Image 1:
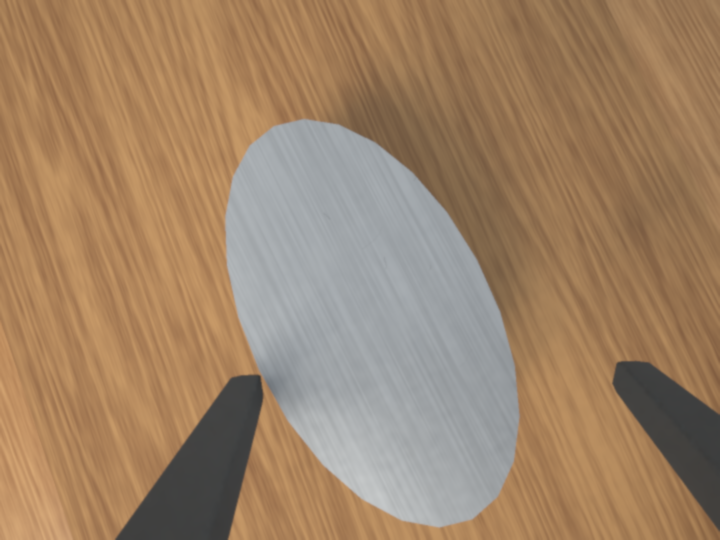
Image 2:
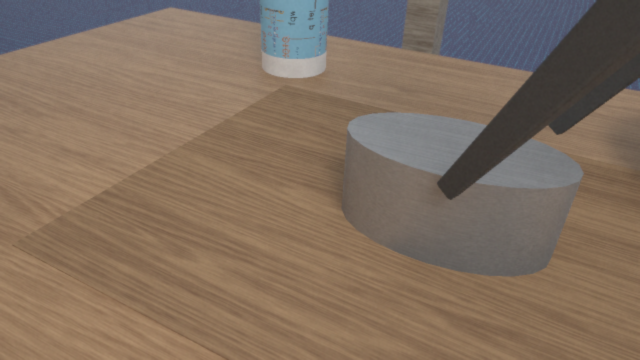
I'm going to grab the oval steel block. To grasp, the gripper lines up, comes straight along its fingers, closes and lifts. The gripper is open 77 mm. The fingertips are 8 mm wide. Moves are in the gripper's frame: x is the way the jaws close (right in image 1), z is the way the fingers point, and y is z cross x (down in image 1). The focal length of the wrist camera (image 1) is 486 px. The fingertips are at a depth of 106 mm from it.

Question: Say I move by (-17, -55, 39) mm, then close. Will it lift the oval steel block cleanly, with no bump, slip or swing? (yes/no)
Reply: no

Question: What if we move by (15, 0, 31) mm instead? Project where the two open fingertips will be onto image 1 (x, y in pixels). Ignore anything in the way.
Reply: (334, 312) and (613, 302)

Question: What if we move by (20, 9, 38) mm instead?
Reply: (356, 326) and (615, 316)

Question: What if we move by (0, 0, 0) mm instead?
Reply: (262, 386) and (614, 373)

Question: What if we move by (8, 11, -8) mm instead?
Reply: (300, 449) and (662, 436)

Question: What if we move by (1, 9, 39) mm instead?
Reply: (290, 330) and (547, 320)
